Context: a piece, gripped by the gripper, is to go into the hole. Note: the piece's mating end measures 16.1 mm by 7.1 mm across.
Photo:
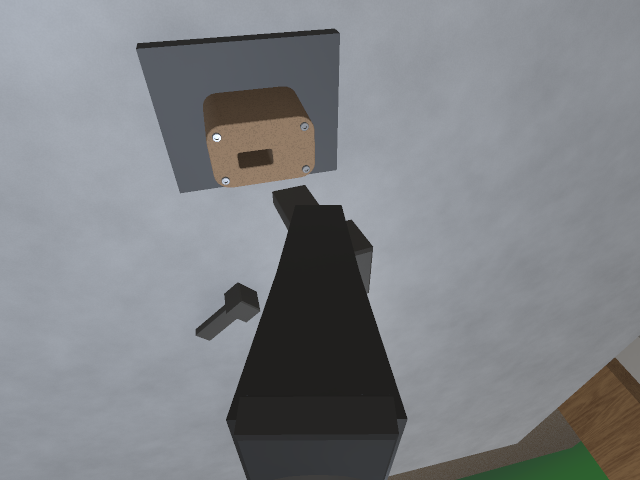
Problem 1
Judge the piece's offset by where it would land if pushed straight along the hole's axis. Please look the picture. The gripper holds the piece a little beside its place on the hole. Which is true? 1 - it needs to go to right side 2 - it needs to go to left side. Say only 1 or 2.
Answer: 2

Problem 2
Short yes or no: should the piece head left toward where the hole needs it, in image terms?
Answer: Yes

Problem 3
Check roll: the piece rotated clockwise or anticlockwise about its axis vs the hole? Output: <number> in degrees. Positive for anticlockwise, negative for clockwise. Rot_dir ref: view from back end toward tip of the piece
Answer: -1

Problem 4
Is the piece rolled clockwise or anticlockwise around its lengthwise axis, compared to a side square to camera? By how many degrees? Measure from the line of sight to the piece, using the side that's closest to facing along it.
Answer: 24° clockwise

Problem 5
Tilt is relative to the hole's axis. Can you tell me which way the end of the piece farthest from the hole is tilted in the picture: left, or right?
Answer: Right

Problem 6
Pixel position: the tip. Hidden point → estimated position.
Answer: (288, 193)

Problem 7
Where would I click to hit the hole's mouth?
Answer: (255, 158)

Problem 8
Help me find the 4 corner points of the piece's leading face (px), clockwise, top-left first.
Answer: (272, 191), (303, 184), (304, 196), (273, 202)

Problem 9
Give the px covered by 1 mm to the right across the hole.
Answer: 1.9

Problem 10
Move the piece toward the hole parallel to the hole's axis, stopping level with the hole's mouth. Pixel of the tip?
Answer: (275, 156)

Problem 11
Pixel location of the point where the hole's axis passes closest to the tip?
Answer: (266, 197)

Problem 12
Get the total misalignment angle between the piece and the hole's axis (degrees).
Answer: 8
